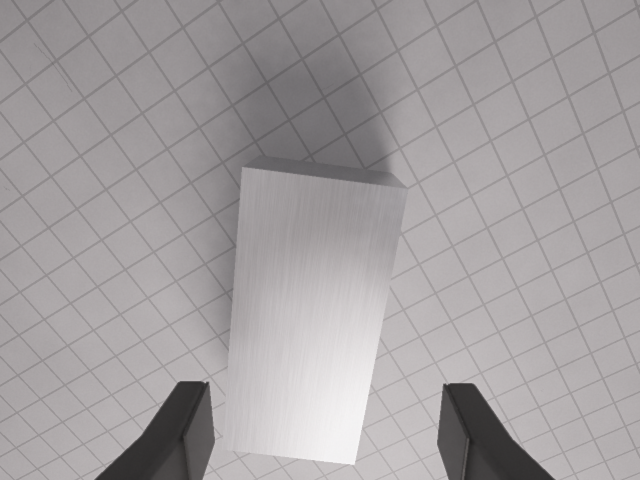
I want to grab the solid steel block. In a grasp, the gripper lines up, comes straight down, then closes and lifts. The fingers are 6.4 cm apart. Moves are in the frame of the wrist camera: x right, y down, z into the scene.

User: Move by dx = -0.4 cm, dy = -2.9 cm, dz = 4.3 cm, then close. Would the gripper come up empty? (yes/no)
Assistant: no

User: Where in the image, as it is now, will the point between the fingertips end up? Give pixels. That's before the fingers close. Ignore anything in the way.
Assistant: (314, 292)

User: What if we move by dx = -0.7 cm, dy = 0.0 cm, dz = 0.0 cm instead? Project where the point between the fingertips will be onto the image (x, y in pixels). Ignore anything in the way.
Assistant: (301, 413)

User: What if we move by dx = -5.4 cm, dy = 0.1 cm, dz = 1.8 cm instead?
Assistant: (158, 393)
